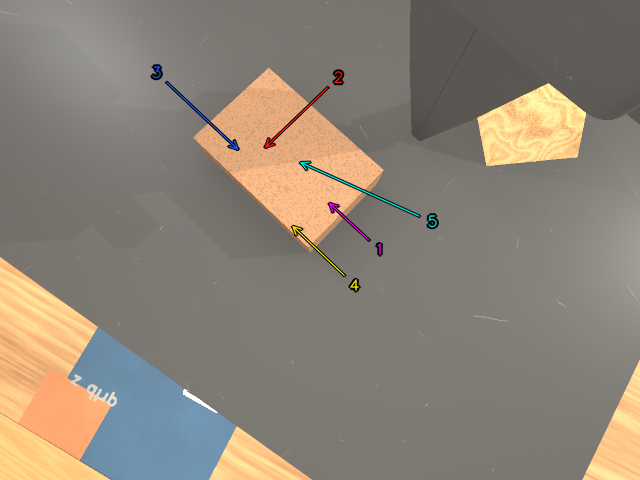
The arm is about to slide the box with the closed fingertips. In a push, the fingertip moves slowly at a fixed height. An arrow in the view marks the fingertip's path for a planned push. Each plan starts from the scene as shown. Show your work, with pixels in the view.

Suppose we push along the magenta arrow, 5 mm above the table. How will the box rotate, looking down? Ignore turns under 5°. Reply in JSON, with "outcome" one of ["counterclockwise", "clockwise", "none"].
Center of mass: [289, 161]
Path: [369, 240] to [329, 203]
Looking along the push, its line passes 1 mm left of the center of mass.
That leaves almost no lever to turn it.
Answer: {"outcome": "none"}

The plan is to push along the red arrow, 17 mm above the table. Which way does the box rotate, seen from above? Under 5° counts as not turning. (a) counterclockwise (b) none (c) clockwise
Center of mass: [289, 161]
Path: [327, 87] to [265, 147]
Looking along the push, its line passes 14 mm right of the center of mass.
Pushing on the right turns it counterclockwise.
Answer: a
